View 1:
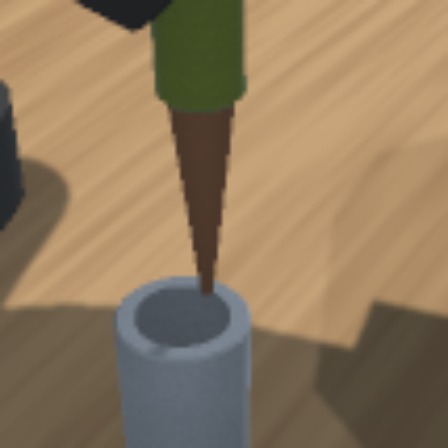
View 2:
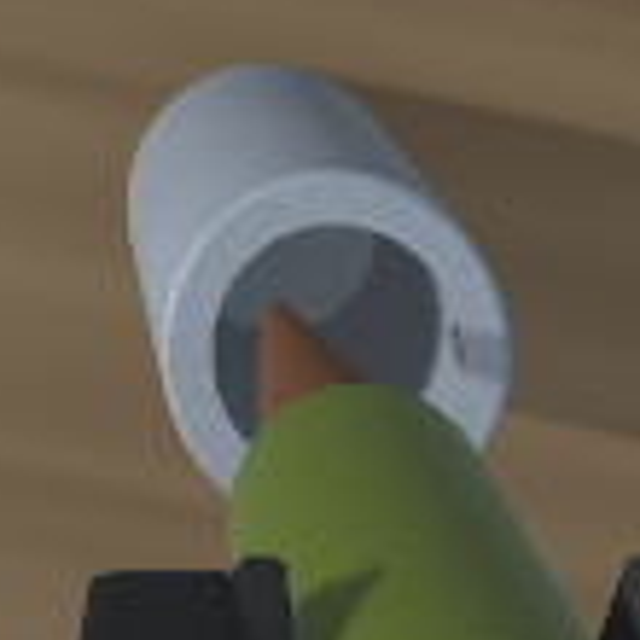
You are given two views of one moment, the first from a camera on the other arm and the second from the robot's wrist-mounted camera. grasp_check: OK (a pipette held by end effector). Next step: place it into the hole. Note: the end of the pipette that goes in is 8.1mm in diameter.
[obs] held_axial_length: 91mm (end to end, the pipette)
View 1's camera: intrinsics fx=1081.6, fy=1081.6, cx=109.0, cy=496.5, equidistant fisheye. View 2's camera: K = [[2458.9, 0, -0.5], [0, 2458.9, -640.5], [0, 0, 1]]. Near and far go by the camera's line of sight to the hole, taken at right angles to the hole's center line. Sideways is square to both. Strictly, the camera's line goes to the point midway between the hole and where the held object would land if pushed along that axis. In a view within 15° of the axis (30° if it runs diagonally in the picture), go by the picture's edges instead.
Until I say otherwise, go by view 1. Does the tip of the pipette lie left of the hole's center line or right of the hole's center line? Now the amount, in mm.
right, 3.4 mm
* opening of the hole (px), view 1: (182, 315)
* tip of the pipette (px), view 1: (206, 292)
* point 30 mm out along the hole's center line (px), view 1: (172, 114)
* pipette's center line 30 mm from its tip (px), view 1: (200, 89)
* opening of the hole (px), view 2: (336, 353)
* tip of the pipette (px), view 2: (276, 318)
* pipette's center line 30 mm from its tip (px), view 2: (362, 523)
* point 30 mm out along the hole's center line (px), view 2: (439, 565)
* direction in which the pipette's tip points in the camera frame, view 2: [0.00, 0.12, 0.99]
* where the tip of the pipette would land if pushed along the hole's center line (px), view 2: (272, 307)
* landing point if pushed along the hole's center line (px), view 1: (207, 304)
